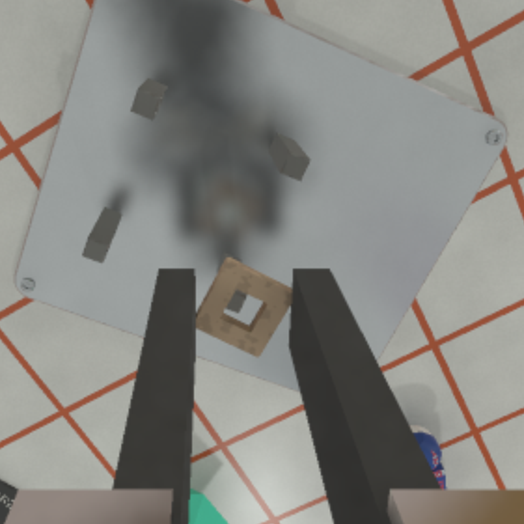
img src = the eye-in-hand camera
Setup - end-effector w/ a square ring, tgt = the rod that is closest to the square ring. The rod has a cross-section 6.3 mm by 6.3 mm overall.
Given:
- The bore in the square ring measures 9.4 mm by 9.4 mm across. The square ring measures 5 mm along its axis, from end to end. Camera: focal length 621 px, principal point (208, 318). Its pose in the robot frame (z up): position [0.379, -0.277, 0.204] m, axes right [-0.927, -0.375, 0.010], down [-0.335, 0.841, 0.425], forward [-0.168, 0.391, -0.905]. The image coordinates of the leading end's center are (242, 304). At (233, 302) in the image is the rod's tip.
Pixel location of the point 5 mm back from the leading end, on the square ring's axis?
(243, 310)
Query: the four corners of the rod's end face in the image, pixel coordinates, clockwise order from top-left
(228, 291), (244, 297), (238, 312), (222, 306)
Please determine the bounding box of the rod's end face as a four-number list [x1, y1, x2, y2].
[222, 291, 244, 312]
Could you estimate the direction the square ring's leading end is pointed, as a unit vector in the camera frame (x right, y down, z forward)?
[0.00, -0.37, 0.93]
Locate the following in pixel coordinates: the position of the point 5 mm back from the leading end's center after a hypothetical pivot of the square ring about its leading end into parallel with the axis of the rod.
(243, 311)
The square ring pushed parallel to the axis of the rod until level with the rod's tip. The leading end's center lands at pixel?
(240, 288)
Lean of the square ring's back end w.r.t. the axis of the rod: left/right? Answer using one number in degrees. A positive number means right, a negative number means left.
0
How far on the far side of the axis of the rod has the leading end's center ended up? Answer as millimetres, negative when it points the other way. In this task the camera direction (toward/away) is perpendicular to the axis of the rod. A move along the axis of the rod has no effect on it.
-4.0
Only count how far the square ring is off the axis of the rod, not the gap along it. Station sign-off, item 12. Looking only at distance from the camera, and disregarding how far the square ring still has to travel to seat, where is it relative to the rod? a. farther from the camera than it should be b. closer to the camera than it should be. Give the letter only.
b
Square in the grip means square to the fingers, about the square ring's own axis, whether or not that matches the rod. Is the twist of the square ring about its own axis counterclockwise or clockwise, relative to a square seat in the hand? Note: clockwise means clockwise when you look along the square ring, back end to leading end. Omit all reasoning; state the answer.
clockwise
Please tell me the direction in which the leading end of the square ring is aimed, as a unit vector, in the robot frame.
[-0.03, 0.05, -1.00]
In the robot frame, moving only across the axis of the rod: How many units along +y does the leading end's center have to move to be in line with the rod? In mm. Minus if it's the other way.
4.7
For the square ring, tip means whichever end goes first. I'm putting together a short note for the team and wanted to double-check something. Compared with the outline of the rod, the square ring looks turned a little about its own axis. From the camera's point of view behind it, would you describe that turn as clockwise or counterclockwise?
Clockwise
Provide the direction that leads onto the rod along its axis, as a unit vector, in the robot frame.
[0.00, 0.00, -1.00]
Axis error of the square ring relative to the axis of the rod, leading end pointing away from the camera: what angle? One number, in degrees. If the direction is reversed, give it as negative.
3
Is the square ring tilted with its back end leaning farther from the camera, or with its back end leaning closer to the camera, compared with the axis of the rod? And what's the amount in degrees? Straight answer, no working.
3° closer
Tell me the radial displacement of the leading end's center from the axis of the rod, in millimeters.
4.7
